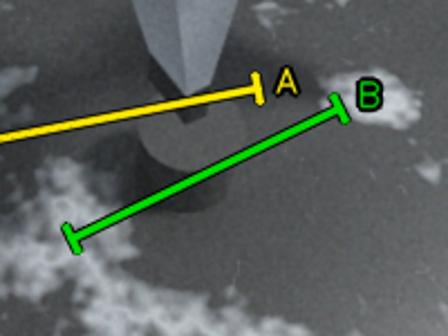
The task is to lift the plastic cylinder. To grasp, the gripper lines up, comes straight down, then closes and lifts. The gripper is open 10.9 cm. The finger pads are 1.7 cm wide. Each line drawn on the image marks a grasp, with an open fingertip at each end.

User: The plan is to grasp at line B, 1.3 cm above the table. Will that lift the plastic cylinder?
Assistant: Yes.
